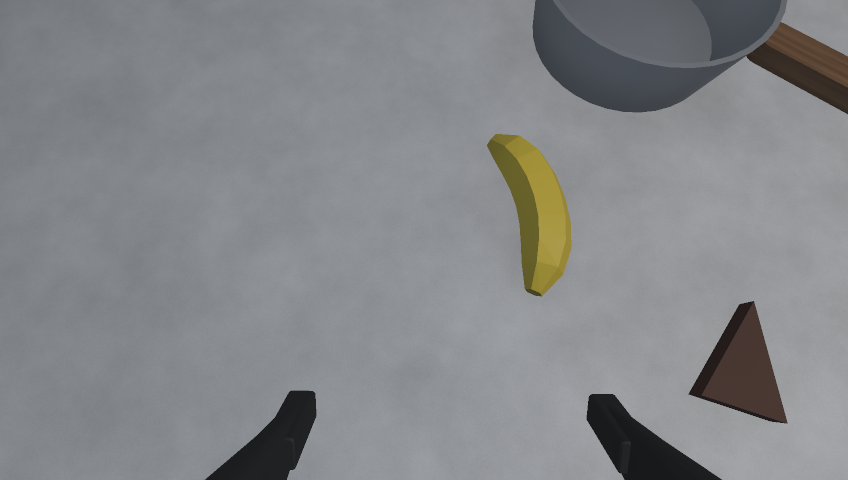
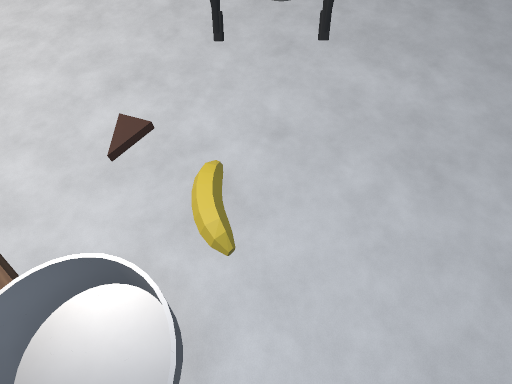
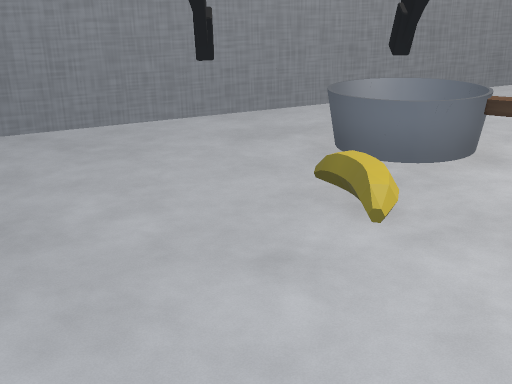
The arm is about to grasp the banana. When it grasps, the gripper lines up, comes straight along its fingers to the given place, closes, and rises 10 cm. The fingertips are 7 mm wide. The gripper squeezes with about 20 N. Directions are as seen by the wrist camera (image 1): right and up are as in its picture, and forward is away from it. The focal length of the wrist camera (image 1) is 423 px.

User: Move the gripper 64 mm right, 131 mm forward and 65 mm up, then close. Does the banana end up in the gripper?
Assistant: Yes.

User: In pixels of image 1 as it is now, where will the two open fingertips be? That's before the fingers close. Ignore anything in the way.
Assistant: (471, 219) and (608, 221)

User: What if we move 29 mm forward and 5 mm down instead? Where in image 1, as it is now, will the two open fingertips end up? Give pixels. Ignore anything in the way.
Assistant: (335, 387) and (558, 390)

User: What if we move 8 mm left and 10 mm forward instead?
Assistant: (300, 392) and (552, 395)
